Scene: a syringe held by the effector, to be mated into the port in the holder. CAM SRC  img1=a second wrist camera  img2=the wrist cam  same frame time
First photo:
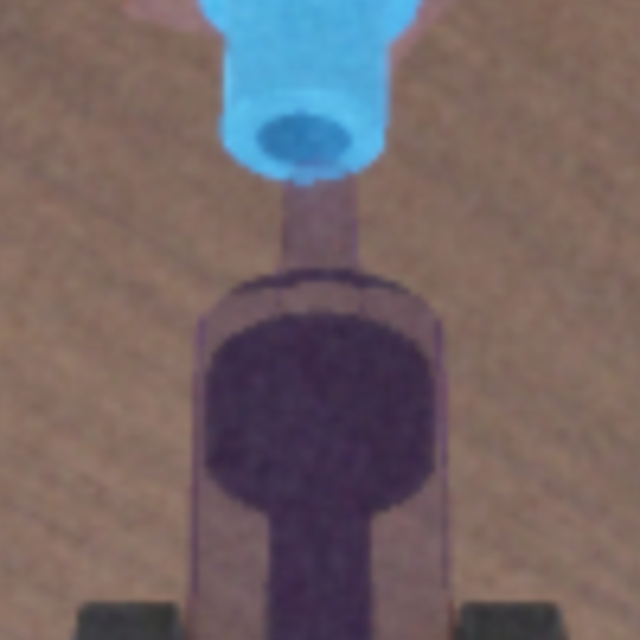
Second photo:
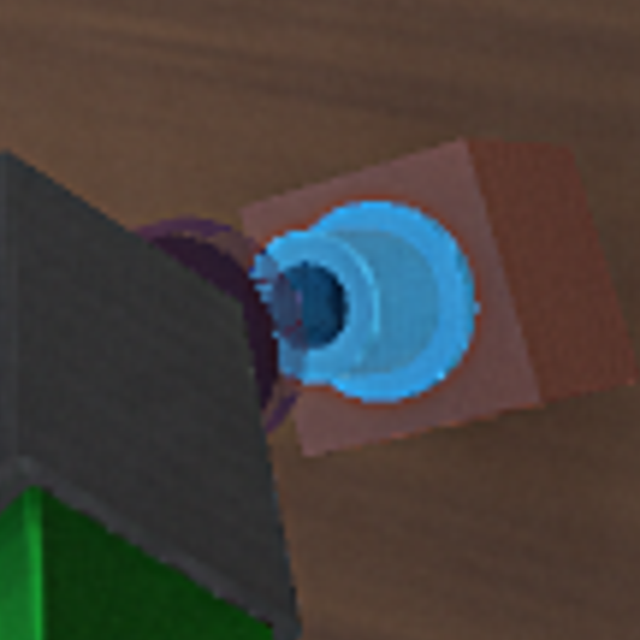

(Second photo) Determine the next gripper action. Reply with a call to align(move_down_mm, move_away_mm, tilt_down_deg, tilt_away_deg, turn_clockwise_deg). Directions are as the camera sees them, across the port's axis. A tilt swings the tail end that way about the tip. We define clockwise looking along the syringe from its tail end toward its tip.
align(0.2, -1.5, -7, 2, 0)
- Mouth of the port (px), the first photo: [303, 140]
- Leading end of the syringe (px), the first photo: [320, 179]
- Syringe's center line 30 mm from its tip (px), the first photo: [320, 568]
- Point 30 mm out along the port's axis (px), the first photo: [286, 553]
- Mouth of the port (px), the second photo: [308, 306]
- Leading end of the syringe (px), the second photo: [274, 306]
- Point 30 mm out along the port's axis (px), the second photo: [95, 323]
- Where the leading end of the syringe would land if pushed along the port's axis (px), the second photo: [288, 305]
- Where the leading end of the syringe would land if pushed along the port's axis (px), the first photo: [321, 148]
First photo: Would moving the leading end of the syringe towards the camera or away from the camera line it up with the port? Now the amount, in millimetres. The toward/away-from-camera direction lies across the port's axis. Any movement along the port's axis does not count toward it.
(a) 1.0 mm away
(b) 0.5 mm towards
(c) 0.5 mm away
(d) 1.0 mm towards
d
